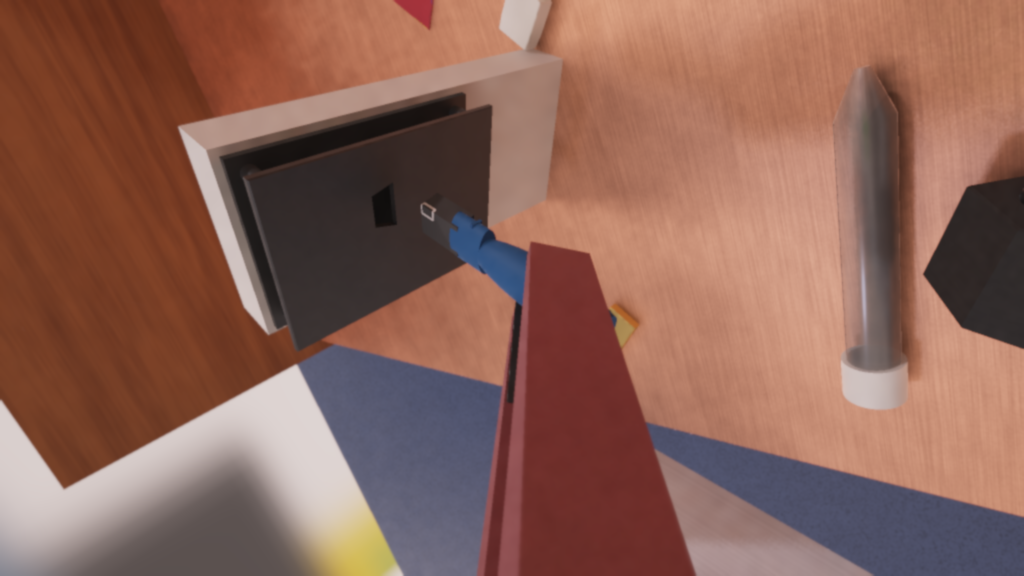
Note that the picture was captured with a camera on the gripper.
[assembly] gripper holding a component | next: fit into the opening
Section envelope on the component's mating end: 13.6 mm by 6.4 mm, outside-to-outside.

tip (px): (429, 214)
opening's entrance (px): (384, 208)
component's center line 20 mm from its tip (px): (472, 242)
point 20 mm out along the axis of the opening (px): (423, 235)
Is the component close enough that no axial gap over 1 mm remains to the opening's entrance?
no
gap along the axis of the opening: 12.1 mm
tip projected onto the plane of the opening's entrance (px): (406, 199)
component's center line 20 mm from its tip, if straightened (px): (472, 242)
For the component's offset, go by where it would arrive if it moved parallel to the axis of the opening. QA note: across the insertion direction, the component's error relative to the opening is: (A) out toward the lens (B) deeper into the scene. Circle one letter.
B
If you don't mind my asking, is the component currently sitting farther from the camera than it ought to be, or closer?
farther
